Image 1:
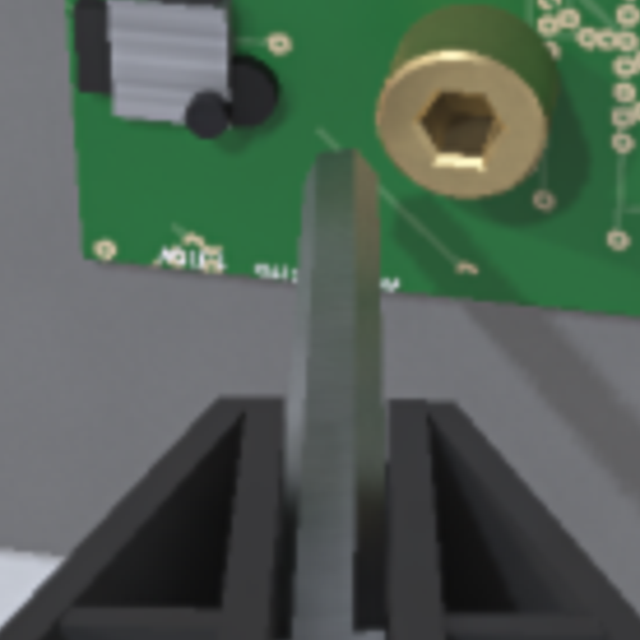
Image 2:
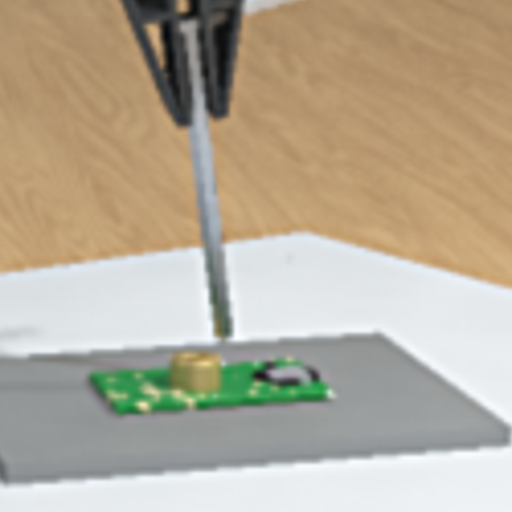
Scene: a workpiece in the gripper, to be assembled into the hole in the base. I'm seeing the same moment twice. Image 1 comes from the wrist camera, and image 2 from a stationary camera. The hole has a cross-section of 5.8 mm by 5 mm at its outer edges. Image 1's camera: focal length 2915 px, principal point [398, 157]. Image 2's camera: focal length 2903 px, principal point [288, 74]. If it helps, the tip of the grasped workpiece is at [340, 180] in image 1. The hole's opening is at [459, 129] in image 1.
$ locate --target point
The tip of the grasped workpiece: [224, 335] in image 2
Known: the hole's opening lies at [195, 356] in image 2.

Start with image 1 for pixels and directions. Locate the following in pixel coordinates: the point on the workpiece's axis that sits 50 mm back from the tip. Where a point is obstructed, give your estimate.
[335, 432]
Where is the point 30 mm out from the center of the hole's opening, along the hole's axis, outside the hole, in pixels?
[378, 386]
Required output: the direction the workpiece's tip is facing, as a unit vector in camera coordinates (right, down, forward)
[-0.01, -0.25, 0.97]
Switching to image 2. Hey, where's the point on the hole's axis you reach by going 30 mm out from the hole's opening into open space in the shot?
[195, 228]
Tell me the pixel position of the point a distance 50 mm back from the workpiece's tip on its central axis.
[201, 148]
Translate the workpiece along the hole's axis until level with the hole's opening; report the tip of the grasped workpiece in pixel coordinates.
[224, 351]
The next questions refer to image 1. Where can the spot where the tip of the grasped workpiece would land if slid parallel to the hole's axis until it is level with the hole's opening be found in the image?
[351, 152]
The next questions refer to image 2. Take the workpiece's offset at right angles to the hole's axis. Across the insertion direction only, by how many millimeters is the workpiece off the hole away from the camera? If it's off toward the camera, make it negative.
+4.6 mm
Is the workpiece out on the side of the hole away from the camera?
Yes
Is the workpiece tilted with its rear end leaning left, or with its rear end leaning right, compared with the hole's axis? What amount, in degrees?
left, 6°
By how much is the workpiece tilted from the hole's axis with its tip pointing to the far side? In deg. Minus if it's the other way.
+20
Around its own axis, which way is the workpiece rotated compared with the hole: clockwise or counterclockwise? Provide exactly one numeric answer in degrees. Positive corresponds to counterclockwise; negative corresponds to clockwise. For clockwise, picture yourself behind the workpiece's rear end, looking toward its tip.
+9
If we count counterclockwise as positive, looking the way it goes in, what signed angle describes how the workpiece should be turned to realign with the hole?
-9°
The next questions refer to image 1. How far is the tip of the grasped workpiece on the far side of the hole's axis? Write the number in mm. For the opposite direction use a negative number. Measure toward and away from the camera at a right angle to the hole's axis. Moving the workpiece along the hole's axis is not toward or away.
+4.7
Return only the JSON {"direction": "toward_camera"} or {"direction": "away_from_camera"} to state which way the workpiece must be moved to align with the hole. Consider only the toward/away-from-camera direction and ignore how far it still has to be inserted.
{"direction": "toward_camera"}
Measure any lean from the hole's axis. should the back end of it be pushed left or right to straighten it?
left
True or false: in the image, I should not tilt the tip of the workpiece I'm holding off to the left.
True
